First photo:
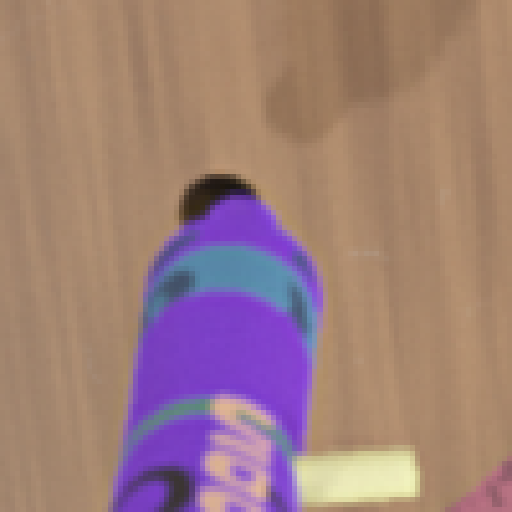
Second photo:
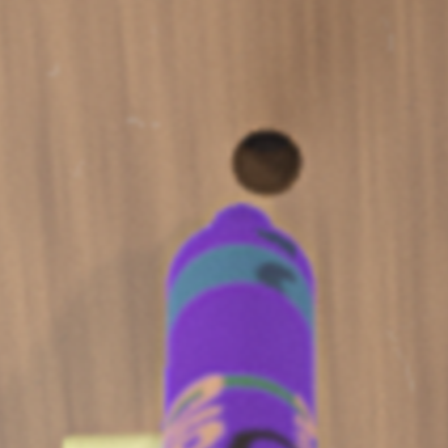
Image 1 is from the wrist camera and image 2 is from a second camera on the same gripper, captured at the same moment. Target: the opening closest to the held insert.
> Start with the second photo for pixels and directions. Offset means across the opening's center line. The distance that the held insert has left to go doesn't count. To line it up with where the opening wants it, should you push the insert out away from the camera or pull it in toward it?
Pull in

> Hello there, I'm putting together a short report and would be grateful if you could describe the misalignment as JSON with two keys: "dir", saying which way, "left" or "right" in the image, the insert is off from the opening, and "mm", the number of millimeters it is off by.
{"dir": "left", "mm": 2.1}

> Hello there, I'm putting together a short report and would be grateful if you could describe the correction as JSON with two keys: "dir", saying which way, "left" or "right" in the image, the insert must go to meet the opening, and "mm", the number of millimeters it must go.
{"dir": "right", "mm": 2.1}

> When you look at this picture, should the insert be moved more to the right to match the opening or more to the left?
right
